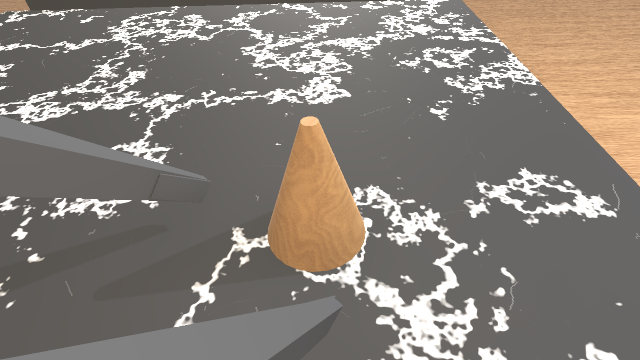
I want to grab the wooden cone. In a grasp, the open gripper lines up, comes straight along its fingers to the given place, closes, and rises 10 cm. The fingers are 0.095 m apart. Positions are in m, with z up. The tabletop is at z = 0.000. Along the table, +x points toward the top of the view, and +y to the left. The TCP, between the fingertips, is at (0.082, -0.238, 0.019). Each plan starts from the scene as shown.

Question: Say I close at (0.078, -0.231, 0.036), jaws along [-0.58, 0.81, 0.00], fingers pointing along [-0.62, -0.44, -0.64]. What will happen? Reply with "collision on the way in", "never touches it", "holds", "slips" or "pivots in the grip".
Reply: collision on the way in

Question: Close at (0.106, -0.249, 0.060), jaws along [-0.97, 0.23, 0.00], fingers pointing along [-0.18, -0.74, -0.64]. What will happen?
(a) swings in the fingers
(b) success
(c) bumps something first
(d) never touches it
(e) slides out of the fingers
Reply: d

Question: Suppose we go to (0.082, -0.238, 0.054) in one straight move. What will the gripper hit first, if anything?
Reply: Nothing

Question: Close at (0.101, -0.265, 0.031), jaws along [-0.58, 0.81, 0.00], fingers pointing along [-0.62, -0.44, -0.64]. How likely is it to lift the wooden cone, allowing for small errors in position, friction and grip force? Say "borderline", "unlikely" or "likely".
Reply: likely

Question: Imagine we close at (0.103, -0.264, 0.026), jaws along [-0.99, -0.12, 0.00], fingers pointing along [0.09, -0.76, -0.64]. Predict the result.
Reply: It's held firmly, and lifts cleanly.

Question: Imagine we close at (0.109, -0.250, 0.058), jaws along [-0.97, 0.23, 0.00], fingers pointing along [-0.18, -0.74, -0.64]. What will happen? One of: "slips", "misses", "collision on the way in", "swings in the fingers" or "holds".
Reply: misses

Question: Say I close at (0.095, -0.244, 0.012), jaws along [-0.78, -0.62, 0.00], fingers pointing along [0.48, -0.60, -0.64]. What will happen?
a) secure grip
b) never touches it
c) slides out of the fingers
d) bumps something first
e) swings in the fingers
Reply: c

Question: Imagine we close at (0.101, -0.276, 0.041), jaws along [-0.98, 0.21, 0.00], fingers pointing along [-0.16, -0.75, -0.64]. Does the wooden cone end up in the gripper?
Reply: Yes.
